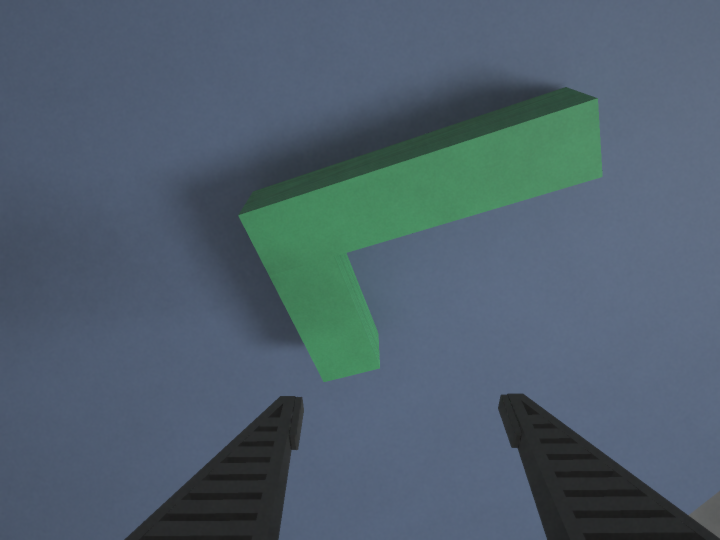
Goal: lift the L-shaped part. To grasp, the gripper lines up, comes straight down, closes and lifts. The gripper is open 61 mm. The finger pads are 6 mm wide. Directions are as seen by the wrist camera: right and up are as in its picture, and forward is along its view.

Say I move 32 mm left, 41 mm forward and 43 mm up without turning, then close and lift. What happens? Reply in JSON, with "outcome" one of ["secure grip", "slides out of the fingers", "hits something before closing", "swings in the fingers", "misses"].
{"outcome": "secure grip"}

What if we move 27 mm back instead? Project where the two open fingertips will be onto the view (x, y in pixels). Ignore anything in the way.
(289, 437) and (533, 435)

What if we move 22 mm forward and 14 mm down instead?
(311, 423) and (479, 421)
